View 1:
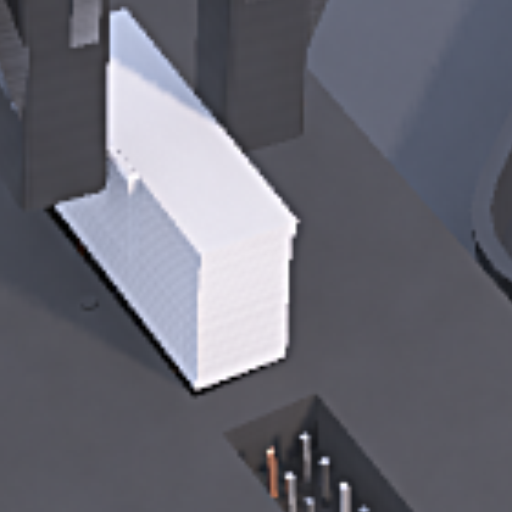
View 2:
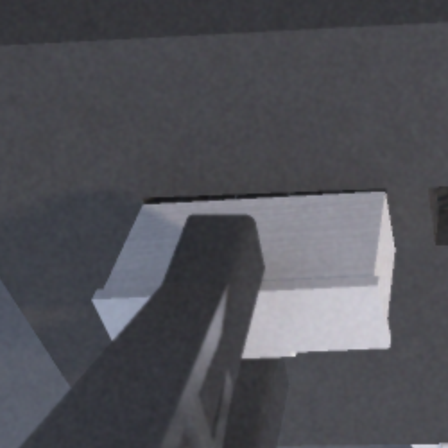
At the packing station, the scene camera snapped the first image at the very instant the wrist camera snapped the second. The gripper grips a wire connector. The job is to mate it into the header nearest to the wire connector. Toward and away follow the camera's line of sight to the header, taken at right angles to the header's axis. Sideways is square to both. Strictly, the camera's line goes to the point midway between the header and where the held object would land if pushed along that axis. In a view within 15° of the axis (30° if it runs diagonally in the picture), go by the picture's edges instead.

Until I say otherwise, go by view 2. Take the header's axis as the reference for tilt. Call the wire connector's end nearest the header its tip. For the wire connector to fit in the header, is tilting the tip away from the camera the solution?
No

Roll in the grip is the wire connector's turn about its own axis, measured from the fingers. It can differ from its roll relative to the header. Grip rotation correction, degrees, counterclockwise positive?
-4°

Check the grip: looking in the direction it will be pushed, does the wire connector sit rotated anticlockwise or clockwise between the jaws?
It sits rotated anticlockwise between the jaws.

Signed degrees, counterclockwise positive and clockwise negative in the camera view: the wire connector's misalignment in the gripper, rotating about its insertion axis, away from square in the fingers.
4°
